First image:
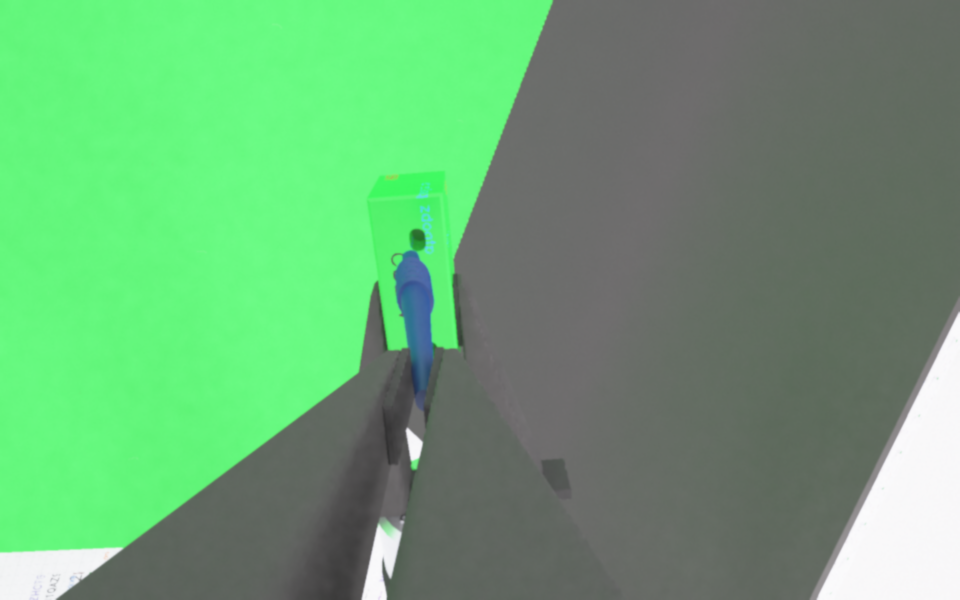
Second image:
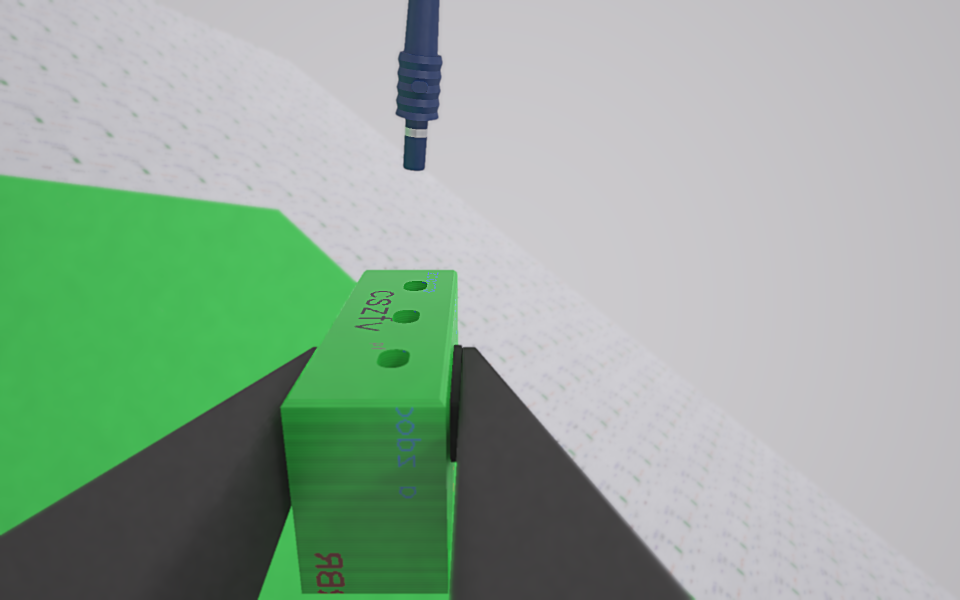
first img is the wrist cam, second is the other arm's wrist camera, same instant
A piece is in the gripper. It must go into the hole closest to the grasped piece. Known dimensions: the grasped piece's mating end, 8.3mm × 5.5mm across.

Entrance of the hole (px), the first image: [417, 239]
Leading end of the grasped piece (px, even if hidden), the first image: [411, 261]
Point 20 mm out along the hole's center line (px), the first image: [413, 258]
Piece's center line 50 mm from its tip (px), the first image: [420, 348]
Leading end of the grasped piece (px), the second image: [413, 167]
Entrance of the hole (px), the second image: [415, 285]
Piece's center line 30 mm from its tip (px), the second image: [421, 36]
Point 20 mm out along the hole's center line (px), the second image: [413, 209]
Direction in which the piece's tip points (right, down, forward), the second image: [-0.10, 0.90, 0.42]
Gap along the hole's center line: 30 mm
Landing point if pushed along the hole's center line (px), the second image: [417, 282]
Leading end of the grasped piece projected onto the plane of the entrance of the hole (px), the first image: [417, 233]
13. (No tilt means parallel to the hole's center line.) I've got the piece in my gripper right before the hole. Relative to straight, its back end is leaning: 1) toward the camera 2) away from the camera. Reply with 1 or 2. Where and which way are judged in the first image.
2
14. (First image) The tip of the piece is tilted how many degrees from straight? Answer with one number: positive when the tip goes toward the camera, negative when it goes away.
+4°
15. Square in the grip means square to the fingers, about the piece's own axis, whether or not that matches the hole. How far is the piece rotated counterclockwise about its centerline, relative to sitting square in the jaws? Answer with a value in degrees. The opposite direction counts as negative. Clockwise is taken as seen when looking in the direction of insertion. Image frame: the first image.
+7
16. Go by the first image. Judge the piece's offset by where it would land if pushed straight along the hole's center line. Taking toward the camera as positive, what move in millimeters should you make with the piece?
-2 mm
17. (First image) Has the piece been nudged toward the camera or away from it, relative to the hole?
Toward it
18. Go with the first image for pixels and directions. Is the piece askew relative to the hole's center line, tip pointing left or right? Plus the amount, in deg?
Left, 8°
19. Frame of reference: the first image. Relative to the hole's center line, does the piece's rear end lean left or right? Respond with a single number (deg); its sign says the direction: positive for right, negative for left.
+8
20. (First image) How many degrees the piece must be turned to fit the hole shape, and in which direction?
6° clockwise
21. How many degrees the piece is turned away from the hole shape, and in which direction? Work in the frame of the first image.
6° counterclockwise
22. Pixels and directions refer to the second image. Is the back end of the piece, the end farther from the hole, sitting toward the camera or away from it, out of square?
Toward the camera
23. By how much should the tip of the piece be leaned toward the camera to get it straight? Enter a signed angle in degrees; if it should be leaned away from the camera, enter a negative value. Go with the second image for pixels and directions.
7°
